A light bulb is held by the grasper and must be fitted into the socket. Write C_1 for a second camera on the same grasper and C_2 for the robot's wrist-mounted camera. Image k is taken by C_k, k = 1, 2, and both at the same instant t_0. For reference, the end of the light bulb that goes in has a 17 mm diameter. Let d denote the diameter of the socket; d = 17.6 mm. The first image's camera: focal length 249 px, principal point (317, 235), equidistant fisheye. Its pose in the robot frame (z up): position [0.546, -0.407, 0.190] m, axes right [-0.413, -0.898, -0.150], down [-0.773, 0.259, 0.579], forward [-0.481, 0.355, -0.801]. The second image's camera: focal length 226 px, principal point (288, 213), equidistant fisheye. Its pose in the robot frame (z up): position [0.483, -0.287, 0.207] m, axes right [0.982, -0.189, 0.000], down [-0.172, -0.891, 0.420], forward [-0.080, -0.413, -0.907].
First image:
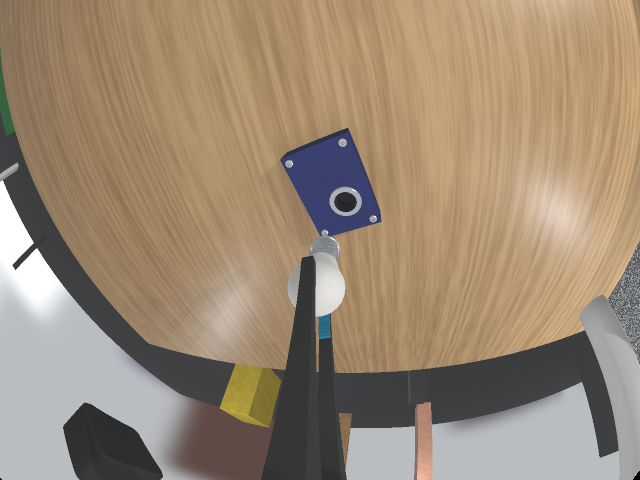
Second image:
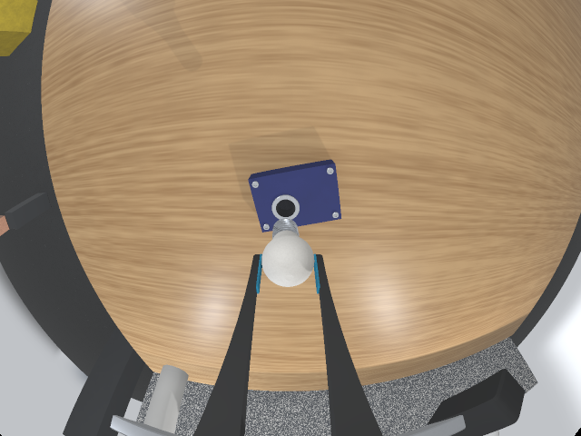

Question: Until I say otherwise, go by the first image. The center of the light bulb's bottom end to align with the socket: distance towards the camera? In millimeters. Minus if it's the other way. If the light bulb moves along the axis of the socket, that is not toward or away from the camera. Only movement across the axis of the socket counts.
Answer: 2.7

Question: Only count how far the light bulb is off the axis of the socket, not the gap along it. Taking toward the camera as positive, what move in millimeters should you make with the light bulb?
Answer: 2.7 mm

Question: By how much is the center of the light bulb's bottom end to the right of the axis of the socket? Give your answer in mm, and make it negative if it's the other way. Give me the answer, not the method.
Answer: -8.3

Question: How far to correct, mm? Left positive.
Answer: -8.3 mm
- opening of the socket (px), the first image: (345, 202)
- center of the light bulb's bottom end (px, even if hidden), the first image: (325, 246)
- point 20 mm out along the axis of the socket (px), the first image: (343, 215)
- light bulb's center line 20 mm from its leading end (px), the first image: (320, 268)
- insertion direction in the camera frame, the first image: [0.15, -0.58, 0.80]
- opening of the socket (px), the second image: (285, 208)
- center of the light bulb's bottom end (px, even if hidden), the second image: (285, 229)
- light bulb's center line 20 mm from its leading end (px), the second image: (286, 245)
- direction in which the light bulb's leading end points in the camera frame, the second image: [-0.06, -0.42, 0.90]
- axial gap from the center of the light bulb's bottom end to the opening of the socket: 54.1 mm
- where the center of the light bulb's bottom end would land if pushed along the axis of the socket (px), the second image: (285, 199)
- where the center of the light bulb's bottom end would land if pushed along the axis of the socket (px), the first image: (334, 203)

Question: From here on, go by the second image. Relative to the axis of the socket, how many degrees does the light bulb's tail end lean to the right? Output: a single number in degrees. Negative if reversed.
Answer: 3

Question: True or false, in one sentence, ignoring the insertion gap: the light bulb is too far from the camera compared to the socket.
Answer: False, it is not too far from the camera.
